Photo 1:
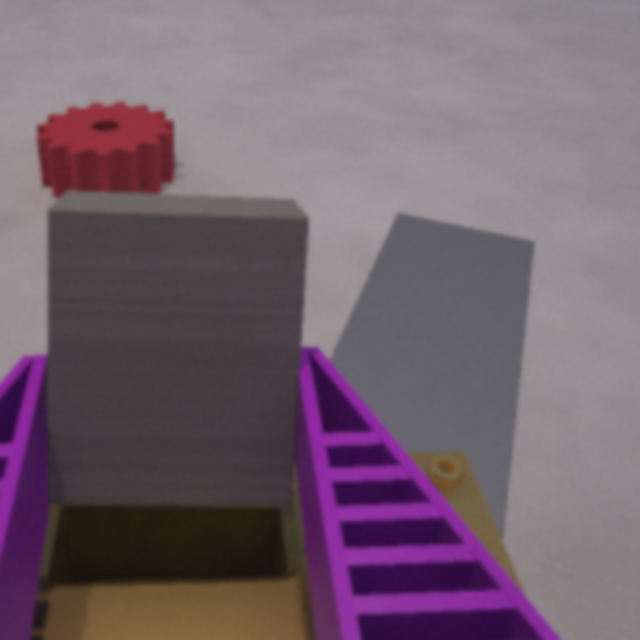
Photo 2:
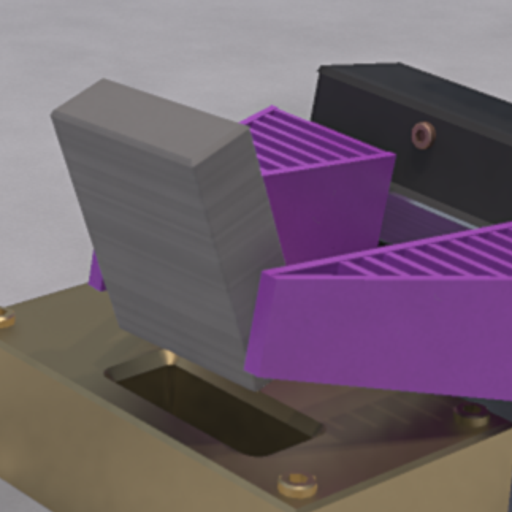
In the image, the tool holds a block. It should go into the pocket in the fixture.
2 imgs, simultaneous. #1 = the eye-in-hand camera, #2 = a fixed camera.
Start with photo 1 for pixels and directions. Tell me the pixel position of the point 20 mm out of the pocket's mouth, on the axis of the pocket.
[165, 441]
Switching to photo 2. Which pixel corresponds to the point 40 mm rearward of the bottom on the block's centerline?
[151, 139]
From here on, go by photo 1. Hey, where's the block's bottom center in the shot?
[171, 485]
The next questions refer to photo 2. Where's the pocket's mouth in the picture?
[212, 400]
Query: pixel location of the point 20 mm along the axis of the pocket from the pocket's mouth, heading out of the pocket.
[216, 291]
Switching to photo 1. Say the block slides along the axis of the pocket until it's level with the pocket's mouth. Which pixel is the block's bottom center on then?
[173, 530]
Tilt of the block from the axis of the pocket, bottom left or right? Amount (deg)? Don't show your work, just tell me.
left, 4°
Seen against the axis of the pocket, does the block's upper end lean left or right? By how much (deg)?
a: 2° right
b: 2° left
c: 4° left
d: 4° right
d
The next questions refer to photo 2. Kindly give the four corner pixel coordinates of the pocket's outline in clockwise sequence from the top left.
[111, 372], [172, 352], [318, 429], [255, 453]
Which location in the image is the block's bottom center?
[212, 342]
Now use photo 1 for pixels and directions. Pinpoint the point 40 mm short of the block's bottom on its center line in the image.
[179, 229]
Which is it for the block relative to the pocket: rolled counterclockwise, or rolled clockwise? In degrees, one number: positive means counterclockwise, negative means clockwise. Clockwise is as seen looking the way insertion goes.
0
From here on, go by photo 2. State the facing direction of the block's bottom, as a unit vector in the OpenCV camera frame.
[0.26, 0.79, 0.56]
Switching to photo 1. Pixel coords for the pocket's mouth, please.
[169, 530]
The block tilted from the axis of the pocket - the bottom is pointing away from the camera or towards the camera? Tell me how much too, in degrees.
towards, 19°
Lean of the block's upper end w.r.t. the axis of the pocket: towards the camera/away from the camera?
away
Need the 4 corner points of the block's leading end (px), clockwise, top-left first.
[65, 464], [277, 468], [286, 508], [52, 505]
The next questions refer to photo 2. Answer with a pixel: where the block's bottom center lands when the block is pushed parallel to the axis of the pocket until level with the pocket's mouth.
[209, 399]
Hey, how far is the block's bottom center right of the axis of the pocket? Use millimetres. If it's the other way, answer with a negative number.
-0.4
